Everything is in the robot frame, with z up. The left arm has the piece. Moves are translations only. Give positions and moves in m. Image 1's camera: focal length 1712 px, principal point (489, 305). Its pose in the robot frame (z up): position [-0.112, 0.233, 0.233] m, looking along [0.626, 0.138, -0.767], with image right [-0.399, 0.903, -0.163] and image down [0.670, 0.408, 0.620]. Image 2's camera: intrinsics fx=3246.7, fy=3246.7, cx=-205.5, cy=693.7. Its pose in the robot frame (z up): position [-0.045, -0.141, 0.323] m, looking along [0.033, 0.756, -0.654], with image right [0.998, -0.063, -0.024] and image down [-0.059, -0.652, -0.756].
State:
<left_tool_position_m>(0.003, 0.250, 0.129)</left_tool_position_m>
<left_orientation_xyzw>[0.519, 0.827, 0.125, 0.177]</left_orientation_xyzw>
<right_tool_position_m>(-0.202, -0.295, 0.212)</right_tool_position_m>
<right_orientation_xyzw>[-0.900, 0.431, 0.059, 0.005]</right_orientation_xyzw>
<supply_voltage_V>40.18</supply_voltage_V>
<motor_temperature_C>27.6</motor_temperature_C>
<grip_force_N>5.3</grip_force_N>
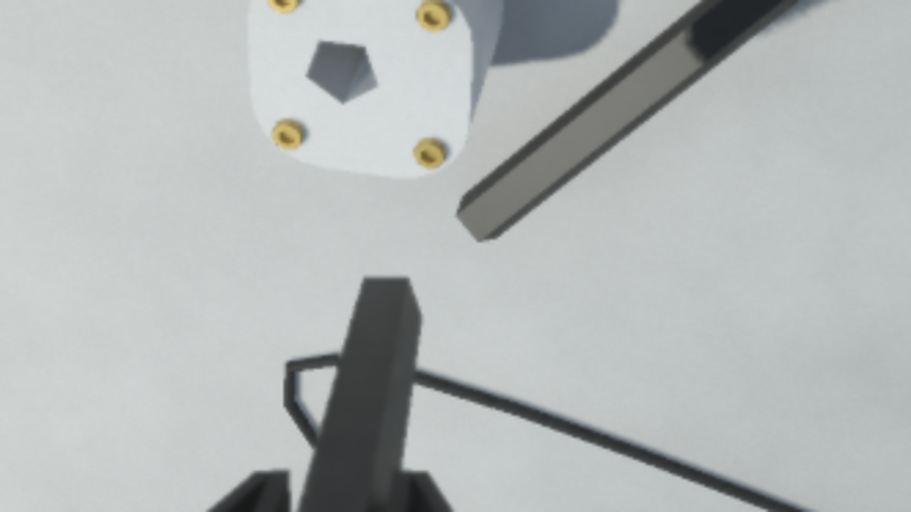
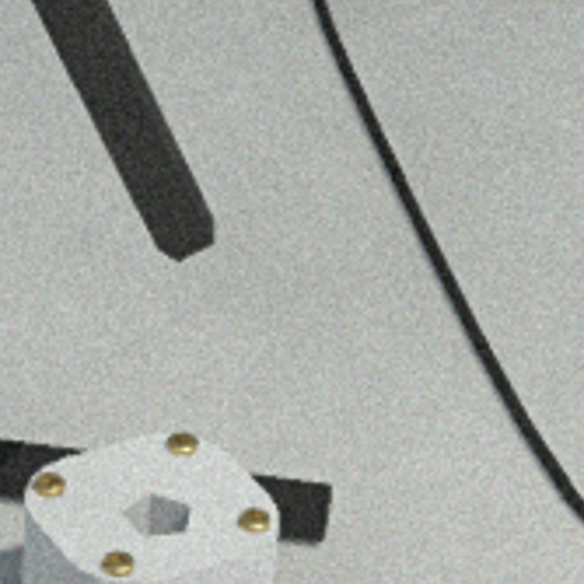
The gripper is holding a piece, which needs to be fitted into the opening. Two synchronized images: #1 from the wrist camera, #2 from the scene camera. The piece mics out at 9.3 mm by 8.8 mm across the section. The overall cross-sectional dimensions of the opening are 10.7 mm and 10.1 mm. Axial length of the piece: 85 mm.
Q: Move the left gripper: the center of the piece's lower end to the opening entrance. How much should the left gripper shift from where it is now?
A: (-0.005, -0.017, -0.036)

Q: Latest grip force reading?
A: 5.3 N
